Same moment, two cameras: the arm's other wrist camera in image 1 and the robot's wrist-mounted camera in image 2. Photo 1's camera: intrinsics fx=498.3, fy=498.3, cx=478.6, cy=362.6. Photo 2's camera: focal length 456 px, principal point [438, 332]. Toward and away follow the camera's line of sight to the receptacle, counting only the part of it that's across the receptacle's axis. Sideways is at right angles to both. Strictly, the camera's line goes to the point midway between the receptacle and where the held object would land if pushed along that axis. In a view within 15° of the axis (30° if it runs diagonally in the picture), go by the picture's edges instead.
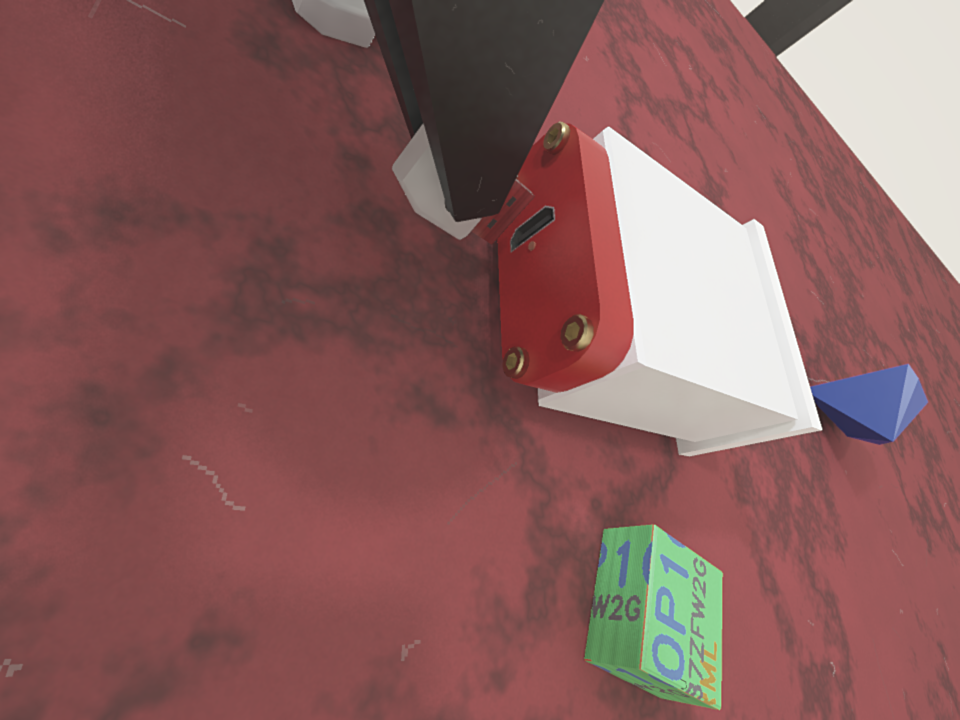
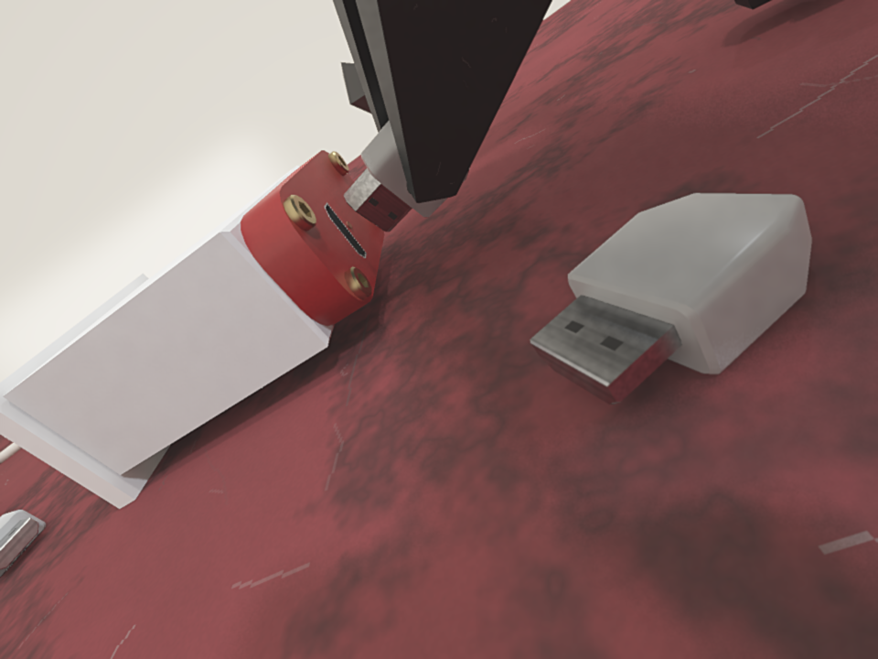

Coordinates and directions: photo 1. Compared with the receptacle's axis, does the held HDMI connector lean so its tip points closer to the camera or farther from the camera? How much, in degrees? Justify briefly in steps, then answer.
If it were straight, the held HDMI connector would be seen about 59° from end-on
It's seen about 50° from end-on
Its rear end leans 59 - 50 = 9° closer to the camera, so its tip points farther from the camera
So: farther, 9 degrees
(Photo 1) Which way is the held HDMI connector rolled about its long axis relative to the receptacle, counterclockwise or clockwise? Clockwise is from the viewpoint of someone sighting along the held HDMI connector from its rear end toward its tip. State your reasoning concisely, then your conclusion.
Across its tip, its midline runs from [488, 239] to [531, 191]
Matched to the receptacle, that would run from [485, 229] to [535, 201]
So it's rolled about 27° counterclockwise
So: counterclockwise
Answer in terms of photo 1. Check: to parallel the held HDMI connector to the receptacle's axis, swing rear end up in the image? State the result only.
no
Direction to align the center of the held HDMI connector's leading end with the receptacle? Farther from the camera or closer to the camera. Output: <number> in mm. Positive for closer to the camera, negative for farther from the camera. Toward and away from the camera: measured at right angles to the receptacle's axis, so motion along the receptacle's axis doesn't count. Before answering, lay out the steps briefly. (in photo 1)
Photo 1: tip at [509, 216], receptacle at [531, 227]
Photo 2: tip at [368, 217], receptacle at [345, 232]
Let g be the gap along the axis, d the offset away from photo 1's camera, and s the offset downward in photo 1
s ≈ 0.0 mm
In photo 1 it looks 5.4 mm out along the axis: 0.83 g + 0.56 d = 5.4
In photo 2 it looks 6.3 mm out along the axis: 0.95 g - 0.18 d + 0.24 s = 6.3
Solving: g = 6.6 mm, d = -0.1 mm
So: -0.1
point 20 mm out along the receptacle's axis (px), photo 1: [460, 191]
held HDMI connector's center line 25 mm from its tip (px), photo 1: [427, 154]
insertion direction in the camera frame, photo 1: [0.80, 0.22, 0.56]
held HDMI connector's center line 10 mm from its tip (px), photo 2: [397, 185]
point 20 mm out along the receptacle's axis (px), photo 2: [416, 183]
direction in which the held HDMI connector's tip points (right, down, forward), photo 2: [-0.71, 0.63, 0.32]
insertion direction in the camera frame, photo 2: [-0.84, 0.49, 0.25]
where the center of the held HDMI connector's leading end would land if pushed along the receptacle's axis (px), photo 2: [345, 232]
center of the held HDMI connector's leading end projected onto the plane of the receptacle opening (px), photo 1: [531, 227]
